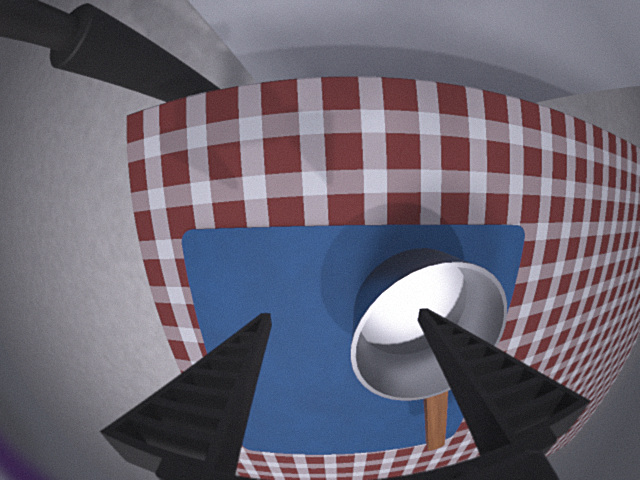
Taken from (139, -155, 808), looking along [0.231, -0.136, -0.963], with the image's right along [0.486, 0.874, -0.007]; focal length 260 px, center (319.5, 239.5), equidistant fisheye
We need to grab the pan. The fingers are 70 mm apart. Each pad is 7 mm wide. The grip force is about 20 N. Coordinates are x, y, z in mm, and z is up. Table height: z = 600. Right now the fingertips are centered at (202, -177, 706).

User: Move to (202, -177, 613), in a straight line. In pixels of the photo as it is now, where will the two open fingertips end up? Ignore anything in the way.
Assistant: (292, 255) and (379, 253)

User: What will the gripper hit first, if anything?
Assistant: The pan
